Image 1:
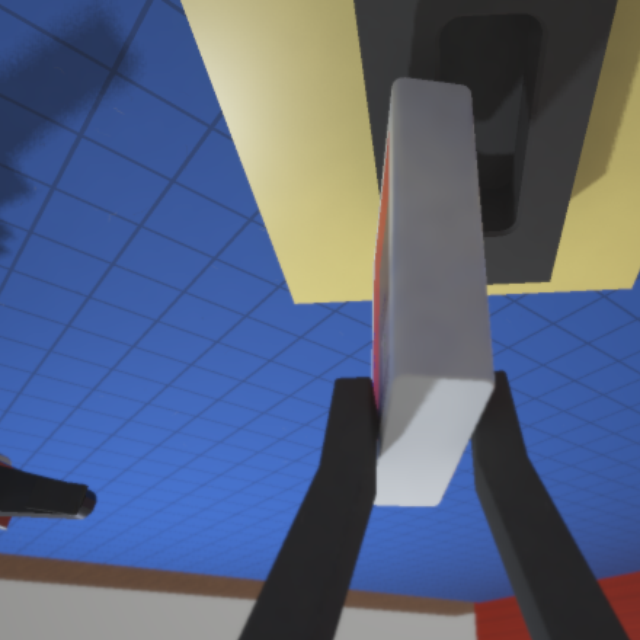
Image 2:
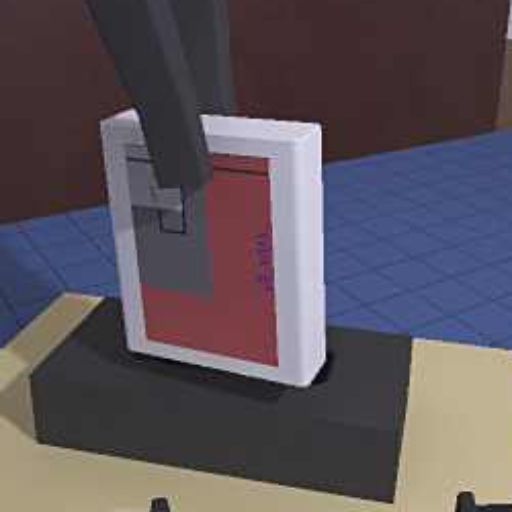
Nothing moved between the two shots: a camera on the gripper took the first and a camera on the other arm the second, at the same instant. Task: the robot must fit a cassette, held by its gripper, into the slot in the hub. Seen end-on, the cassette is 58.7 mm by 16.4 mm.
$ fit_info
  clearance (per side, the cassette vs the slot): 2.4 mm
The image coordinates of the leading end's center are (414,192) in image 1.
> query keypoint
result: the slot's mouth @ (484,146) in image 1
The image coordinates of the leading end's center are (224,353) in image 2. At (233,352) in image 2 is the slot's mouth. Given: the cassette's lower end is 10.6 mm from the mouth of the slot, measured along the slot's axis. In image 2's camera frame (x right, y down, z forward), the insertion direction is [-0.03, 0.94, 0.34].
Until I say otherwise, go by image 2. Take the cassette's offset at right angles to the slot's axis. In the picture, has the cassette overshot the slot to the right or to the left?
It has overshot to the left.
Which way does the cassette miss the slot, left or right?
left
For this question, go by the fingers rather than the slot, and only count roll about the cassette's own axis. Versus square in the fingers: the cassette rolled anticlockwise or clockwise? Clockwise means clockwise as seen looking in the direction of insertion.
clockwise
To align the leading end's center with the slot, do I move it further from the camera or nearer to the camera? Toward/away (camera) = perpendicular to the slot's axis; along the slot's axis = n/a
further
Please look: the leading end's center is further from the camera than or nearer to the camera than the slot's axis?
nearer
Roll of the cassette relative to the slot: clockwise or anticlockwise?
clockwise
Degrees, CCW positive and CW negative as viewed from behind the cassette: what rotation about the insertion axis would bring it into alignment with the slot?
10.1°
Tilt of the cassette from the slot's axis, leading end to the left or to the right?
right
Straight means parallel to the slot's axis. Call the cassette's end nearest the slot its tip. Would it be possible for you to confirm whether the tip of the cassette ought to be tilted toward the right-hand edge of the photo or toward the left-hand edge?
It ought to be tilted toward the left-hand edge.
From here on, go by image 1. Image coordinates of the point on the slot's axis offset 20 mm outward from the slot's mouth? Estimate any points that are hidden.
(490,211)
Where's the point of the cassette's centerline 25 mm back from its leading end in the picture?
(416,274)
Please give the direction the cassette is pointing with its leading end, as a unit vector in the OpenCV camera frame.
[-0.03, -0.90, 0.43]
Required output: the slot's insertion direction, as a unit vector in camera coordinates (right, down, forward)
[-0.05, -0.92, 0.38]
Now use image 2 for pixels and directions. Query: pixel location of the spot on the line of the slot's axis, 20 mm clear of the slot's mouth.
(232,296)
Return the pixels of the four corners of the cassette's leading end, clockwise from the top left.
(124,349), (154,323), (328,357), (306,389)
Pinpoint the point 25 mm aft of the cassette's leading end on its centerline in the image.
(219,277)
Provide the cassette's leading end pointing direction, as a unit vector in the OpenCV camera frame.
[0.03, 0.94, 0.34]
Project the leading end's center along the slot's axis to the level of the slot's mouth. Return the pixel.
(225,384)
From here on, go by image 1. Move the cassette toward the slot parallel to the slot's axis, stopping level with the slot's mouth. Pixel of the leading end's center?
(413,159)
